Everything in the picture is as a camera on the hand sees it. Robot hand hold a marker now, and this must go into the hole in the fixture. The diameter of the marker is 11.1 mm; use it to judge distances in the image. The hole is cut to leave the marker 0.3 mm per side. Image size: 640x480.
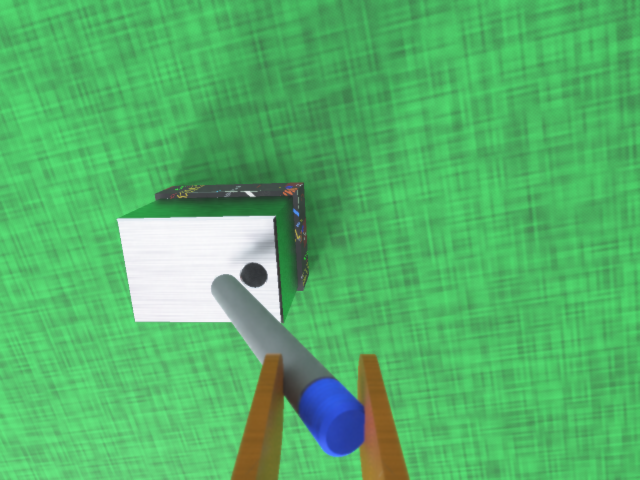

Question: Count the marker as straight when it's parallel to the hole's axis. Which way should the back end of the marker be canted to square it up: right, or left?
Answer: It should be canted left.

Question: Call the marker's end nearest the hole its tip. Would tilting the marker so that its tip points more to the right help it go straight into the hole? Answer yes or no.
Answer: yes

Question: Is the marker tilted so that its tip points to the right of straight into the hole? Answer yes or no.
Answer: no

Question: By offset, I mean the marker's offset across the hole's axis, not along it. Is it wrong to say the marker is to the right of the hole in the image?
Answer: Yes

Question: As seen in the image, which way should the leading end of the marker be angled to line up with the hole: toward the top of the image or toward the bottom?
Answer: top

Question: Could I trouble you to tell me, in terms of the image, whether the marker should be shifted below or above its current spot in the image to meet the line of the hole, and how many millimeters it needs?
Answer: Below, 3 mm
